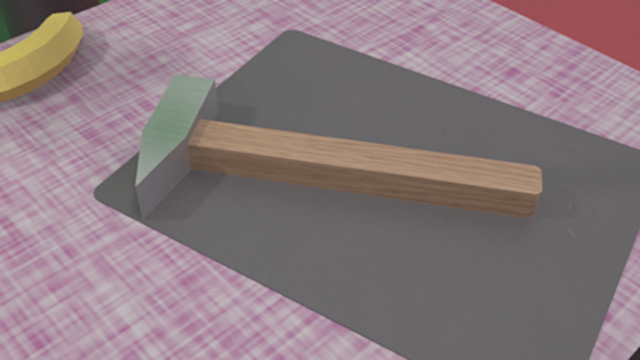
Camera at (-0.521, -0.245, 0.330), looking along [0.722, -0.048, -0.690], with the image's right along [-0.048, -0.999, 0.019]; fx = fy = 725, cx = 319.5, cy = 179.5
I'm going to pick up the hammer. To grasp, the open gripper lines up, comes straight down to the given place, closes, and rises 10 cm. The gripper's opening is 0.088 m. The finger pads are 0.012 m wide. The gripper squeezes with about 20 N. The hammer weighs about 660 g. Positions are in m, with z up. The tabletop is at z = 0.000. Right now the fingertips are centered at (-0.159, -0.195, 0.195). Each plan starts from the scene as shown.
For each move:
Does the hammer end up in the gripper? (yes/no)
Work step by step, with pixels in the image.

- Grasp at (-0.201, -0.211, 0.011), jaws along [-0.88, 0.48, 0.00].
Open fingertips: (191, 244) and (265, 155)
Their height above the table: 0.011 m
Way in: a finger hits the hammer at (272, 145).
Answer: no

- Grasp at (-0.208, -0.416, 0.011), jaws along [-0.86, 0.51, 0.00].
Open fingertips: (540, 245) and (575, 157)
Their height above the table: 0.011 m
Way in: clear.
Between the pads: nothing. They close 0.005 m to the side of it.
Answer: no
